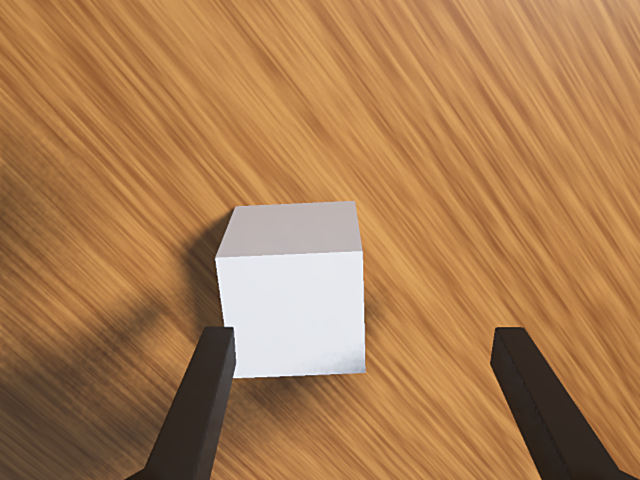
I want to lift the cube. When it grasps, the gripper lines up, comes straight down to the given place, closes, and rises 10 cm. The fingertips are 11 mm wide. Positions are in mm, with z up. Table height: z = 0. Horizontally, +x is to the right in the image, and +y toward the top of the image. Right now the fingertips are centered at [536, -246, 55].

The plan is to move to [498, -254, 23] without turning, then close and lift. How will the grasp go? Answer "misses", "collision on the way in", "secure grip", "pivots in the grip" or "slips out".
collision on the way in

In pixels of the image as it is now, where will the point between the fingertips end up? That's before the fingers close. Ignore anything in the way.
[225, 303]

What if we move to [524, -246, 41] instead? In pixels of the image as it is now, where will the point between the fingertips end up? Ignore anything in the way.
[316, 316]

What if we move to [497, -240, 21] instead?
[221, 258]
